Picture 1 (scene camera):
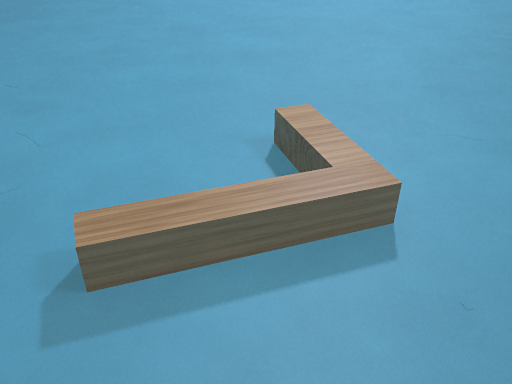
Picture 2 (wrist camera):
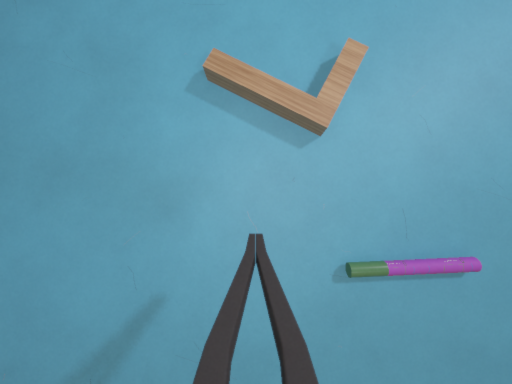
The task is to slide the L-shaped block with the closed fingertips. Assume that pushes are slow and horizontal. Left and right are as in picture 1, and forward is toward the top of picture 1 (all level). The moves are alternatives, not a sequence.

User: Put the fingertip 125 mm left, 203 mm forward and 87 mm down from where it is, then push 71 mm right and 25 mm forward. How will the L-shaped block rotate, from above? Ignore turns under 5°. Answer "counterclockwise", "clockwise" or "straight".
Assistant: clockwise

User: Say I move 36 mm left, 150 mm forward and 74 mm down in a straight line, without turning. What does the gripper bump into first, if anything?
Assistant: The L-shaped block

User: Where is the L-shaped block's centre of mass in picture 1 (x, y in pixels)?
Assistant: [275, 190]
